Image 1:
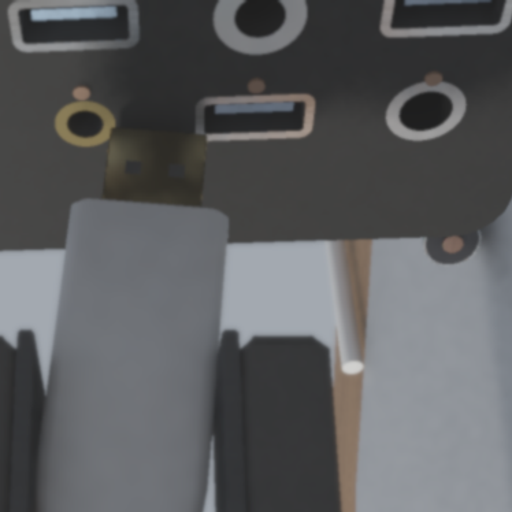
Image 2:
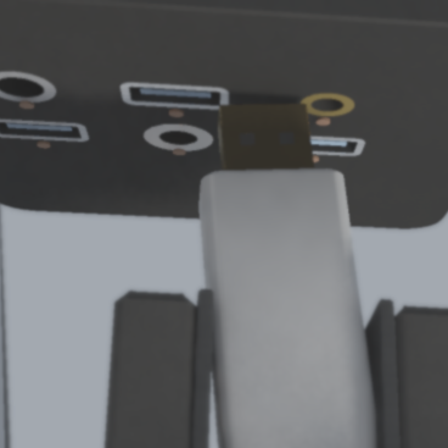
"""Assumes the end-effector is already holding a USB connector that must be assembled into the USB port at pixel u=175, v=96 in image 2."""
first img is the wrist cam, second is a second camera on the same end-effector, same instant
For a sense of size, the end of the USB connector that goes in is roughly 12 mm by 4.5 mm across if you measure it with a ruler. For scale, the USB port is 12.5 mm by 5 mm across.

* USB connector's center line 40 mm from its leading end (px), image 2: (290, 387)
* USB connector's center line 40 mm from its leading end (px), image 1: (126, 442)
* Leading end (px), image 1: (158, 139)
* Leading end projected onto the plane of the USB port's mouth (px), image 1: (158, 127)

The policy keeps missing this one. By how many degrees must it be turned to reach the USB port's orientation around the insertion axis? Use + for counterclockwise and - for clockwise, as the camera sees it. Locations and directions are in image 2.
3°

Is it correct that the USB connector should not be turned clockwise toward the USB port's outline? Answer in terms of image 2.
Yes

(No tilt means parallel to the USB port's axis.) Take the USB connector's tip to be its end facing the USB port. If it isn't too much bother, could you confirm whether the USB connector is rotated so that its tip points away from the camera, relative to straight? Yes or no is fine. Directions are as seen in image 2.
Yes

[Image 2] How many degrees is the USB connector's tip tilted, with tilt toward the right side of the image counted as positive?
-6°
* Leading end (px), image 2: (261, 112)
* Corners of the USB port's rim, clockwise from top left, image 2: (128, 85), (220, 91), (220, 106), (130, 101)
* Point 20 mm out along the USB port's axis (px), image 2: (168, 236)

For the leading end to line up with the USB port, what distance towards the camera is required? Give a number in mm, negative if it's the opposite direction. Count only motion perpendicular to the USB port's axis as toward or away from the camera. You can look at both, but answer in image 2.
-1.2

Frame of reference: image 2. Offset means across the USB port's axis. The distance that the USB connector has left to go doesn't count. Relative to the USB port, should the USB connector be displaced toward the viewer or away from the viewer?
Away from the viewer
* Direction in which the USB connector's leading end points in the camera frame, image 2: [-0.10, -0.93, 0.36]
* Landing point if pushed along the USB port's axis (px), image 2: (262, 97)

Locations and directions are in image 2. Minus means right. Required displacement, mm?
11.9 mm

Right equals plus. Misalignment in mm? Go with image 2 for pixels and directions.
11.9 mm

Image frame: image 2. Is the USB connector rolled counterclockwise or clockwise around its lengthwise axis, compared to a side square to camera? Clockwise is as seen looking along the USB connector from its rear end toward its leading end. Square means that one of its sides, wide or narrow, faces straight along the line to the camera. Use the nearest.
Clockwise
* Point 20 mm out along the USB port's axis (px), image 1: (265, 240)
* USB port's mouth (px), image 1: (254, 117)
